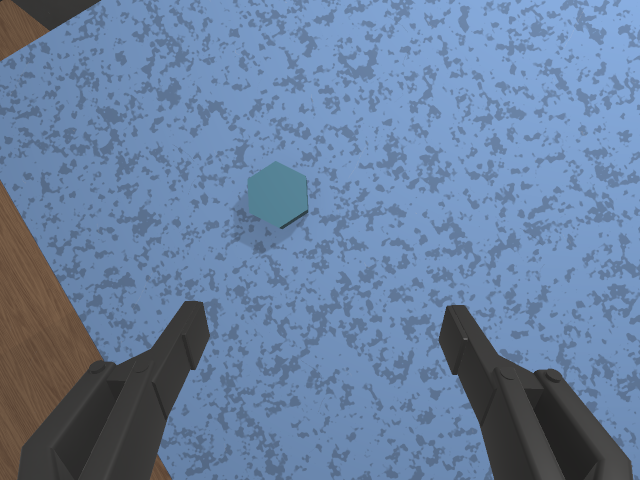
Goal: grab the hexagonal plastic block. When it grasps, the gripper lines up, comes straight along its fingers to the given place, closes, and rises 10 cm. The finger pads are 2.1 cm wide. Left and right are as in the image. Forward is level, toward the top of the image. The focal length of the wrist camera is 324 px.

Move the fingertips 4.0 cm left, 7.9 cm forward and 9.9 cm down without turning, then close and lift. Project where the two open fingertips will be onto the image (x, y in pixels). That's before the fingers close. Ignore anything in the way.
[203, 187] and [342, 188]

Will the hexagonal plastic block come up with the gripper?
Yes

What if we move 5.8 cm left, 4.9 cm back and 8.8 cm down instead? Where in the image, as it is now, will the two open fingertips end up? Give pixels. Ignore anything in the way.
[170, 360] and [317, 363]

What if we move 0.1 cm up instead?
[205, 319] and [442, 323]

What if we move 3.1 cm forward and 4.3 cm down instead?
[233, 250] and [415, 252]

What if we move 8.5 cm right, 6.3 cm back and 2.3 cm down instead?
[384, 431] and [593, 436]

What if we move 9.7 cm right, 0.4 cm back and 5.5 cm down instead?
[394, 307] and [567, 310]

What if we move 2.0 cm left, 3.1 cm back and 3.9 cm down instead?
[196, 358] and [383, 362]

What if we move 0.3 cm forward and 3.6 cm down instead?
[230, 300] and [418, 303]

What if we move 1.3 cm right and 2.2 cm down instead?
[246, 310] and [451, 313]
